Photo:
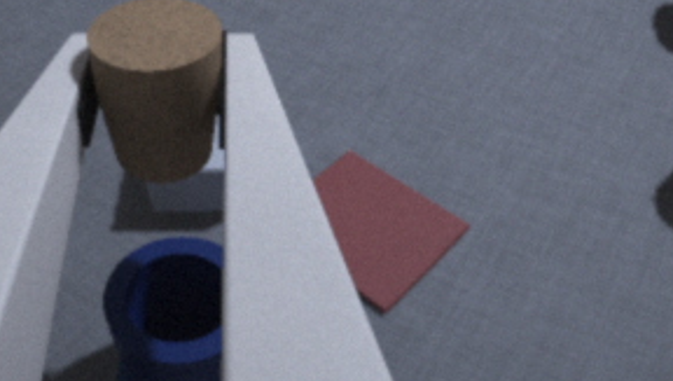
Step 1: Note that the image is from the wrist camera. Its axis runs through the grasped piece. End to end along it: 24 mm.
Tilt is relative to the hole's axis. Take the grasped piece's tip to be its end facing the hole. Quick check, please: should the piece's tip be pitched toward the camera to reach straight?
No
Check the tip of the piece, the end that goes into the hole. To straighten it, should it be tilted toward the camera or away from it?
Away from it
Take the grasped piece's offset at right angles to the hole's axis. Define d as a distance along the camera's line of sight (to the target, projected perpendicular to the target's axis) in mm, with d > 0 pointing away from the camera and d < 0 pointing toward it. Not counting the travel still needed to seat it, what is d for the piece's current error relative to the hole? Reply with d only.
11.8
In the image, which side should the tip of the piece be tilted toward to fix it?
Right
